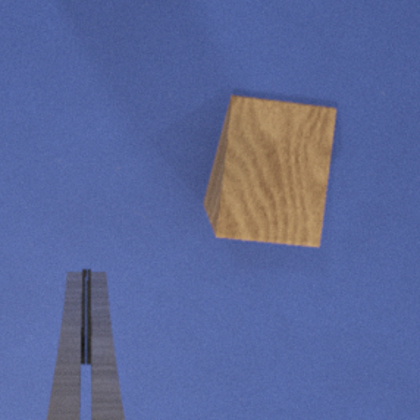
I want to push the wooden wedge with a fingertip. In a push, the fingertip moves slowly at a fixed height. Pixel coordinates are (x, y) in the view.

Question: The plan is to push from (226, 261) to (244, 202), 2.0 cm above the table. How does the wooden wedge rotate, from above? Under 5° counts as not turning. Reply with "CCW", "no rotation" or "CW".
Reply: CW
